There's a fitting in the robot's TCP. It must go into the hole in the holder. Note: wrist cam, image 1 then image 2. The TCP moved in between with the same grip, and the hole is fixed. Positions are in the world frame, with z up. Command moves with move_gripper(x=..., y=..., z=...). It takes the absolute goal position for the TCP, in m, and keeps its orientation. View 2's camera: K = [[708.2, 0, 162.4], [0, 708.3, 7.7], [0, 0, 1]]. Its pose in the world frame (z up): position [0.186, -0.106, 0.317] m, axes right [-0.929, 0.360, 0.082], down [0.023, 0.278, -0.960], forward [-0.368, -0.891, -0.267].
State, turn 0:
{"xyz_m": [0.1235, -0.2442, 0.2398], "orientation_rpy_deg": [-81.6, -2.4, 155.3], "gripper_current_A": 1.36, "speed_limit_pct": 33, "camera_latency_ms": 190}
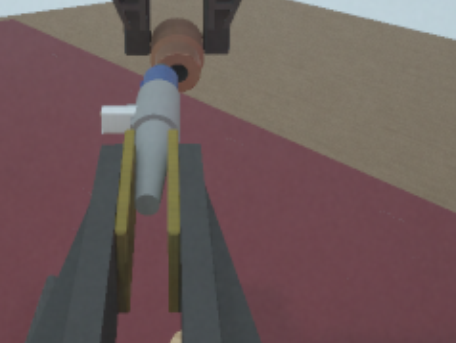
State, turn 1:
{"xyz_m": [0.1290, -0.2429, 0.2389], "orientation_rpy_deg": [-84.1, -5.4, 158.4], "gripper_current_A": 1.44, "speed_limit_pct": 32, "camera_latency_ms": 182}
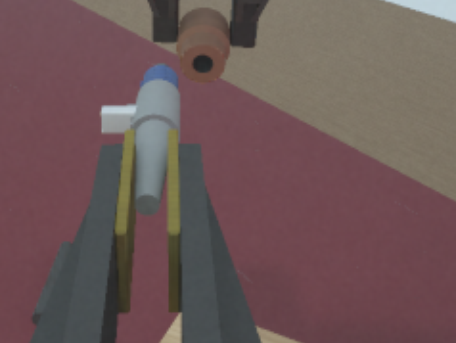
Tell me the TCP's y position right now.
-0.2429

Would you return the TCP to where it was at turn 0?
move_gripper(x=0.1235, y=-0.2442, z=0.2398)
